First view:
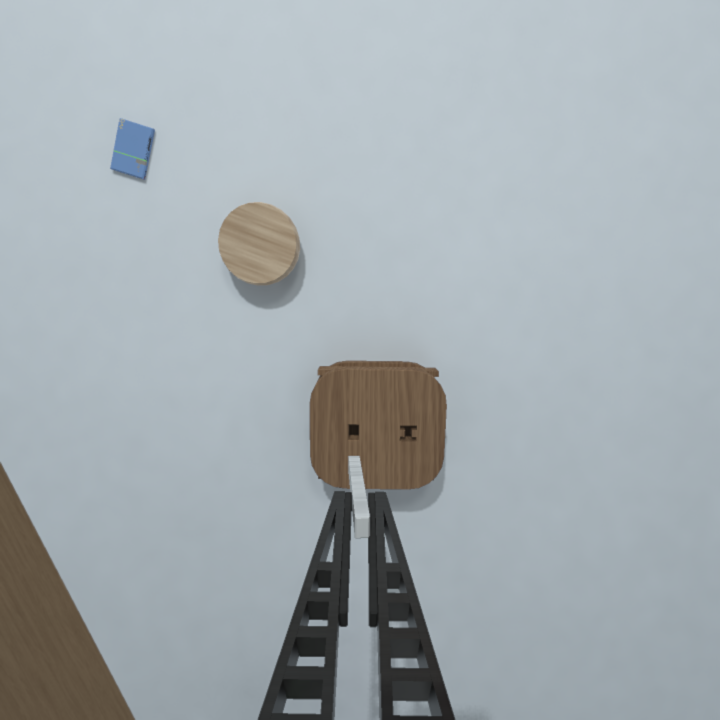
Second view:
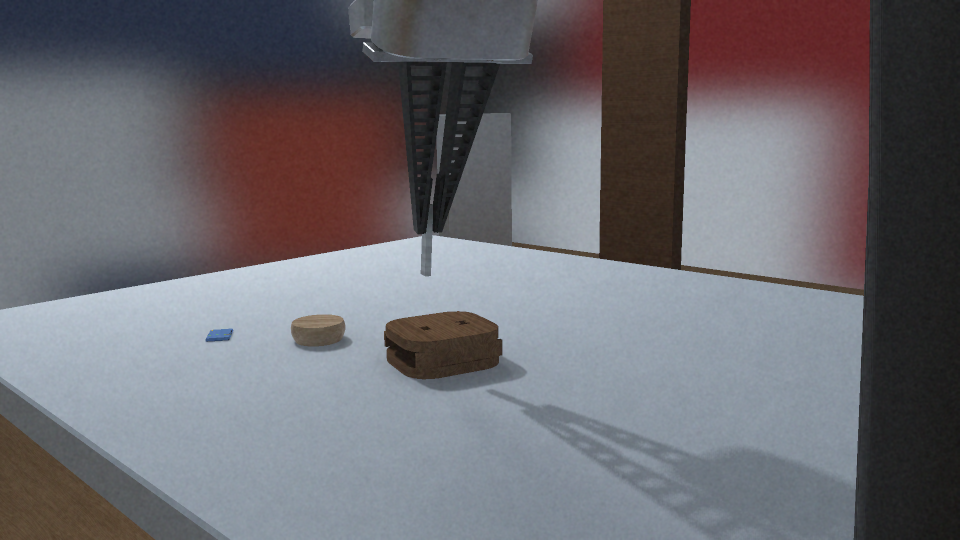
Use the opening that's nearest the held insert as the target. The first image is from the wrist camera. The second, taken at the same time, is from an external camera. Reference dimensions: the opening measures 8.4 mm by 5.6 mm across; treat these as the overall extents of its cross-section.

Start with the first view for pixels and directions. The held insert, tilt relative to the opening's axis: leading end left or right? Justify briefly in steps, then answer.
Leading end at (353, 463)
30 mm back along its center line: (358, 497)
If it were straight, that would be at (352, 499)
The difference has a component of 6.2 px right
At about 2.79 px/mm, that's 6.2 / 2.79 = 2.2 mm
Its back end leans asin(2.2 / 30) = 4° that way, so its leading end points left
So: Left
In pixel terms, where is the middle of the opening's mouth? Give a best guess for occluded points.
(353, 432)
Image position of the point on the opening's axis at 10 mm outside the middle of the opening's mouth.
(353, 439)
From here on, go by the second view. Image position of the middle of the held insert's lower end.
(425, 275)
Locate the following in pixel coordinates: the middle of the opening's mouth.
(425, 328)
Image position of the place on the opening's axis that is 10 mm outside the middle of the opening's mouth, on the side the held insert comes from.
(425, 314)
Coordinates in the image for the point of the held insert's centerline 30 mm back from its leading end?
(427, 232)
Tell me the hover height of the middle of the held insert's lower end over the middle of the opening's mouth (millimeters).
37.6 mm
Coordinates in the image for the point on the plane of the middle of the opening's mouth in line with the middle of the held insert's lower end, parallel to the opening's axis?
(427, 328)
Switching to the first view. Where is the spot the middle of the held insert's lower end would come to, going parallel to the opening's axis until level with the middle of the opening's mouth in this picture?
(355, 433)
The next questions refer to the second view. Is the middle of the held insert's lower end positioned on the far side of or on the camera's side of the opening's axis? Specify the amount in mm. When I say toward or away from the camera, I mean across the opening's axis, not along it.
Far side, 0.1 mm
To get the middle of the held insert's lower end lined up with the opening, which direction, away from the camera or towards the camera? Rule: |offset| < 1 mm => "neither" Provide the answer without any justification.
neither
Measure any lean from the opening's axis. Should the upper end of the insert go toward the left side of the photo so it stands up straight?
Yes
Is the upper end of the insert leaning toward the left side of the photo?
No
